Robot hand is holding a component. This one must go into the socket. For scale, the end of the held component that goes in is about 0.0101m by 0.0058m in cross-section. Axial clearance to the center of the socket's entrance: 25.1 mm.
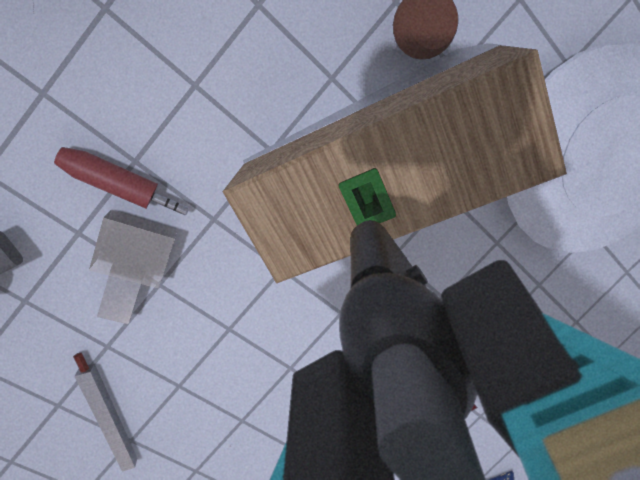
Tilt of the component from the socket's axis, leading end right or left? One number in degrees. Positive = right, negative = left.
-1
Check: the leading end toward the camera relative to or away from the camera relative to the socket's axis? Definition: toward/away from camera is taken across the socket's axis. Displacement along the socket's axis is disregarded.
away
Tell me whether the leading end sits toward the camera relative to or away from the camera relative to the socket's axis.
away
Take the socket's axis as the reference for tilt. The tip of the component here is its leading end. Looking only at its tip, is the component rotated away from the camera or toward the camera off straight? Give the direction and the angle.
Away from the camera, 6°
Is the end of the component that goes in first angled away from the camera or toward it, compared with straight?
away
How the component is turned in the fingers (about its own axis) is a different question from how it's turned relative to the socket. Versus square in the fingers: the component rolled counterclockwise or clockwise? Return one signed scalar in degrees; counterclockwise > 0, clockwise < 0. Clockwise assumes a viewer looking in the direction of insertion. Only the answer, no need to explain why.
0
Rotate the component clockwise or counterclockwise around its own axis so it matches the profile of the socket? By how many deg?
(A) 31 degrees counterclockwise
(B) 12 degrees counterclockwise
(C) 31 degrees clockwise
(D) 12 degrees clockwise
D
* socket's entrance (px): (367, 200)
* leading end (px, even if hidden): (384, 245)
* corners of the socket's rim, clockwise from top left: (351, 189), (370, 181), (383, 211), (364, 219)
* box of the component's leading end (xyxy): [368, 228, 400, 261]
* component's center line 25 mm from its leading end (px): (394, 291)
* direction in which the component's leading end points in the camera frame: [0.06, -0.35, 0.94]
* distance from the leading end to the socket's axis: 4.1 mm
